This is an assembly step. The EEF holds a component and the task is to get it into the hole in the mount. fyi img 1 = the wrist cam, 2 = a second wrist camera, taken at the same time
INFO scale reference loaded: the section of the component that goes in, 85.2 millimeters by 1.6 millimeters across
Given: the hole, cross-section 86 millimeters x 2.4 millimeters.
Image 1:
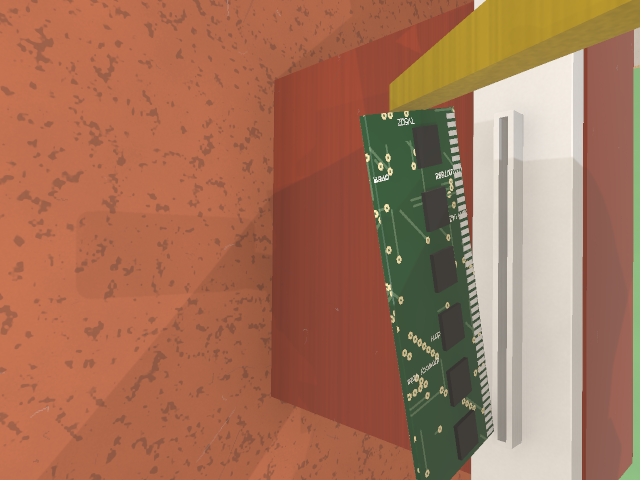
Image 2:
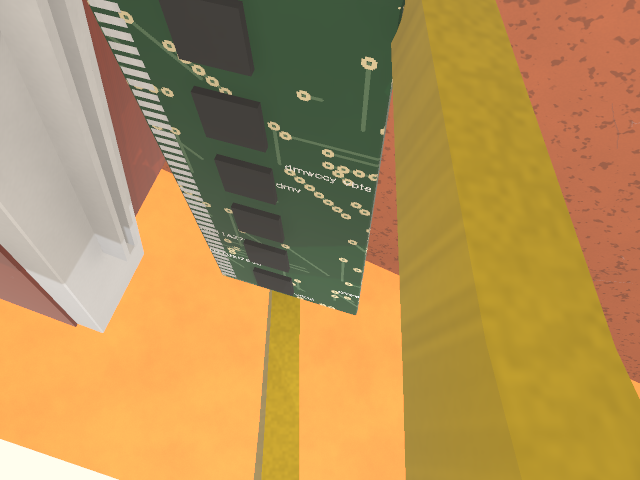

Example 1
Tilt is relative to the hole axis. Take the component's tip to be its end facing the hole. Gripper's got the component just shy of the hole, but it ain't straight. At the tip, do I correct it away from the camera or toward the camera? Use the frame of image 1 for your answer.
Away

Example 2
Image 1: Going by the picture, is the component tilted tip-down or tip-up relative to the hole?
tip-up

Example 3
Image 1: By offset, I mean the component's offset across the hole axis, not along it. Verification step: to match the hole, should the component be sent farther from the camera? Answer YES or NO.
NO

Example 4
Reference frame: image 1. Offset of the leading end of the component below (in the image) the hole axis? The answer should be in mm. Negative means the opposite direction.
-1

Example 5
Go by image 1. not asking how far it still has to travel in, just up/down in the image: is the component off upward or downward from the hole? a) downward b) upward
b
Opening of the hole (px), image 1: [502, 278]
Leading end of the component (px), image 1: [472, 278]
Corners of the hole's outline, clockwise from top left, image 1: [499, 122], [507, 120], [506, 437], [497, 435]
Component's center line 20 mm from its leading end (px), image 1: [429, 303]
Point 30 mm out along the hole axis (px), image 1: [441, 284]
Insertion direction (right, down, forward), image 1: [0.72, 0.01, 0.69]
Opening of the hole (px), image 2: [105, 162]
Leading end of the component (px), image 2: [176, 175]
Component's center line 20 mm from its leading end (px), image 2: [290, 207]
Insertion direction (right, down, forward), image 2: [-0.92, -0.38, -0.08]
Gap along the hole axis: 11 mm
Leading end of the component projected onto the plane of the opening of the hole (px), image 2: [114, 150]
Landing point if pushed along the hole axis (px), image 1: [492, 276]

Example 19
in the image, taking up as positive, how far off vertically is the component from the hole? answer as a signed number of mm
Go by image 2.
+2 mm

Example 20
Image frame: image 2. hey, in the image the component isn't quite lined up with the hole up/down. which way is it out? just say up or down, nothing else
up

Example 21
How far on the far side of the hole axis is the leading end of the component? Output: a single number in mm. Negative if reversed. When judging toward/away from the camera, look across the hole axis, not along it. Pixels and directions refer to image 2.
+2
